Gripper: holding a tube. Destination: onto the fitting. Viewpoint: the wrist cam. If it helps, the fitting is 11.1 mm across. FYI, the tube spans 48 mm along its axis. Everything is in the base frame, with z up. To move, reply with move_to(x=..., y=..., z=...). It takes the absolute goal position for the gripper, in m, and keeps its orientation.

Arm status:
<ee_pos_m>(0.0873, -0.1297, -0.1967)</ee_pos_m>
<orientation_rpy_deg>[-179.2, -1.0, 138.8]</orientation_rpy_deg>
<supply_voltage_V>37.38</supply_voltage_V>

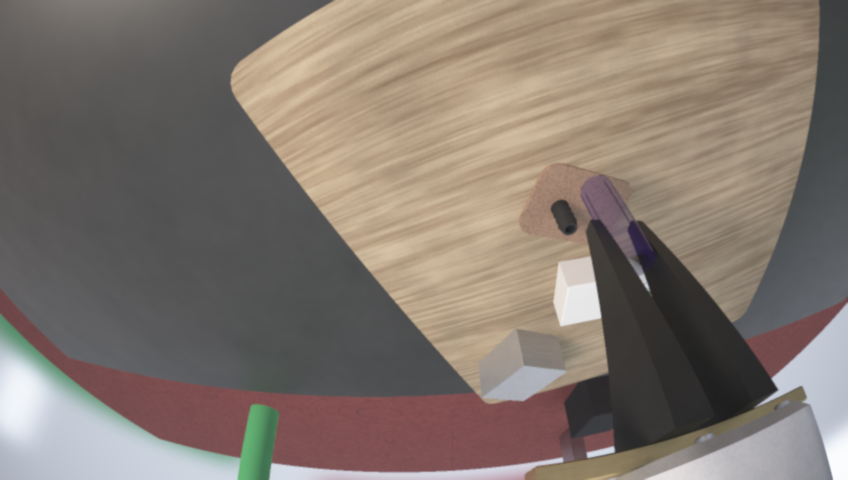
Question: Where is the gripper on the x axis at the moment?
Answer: 0.0873

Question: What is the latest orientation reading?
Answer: [-179.2, -1.0, 138.8]
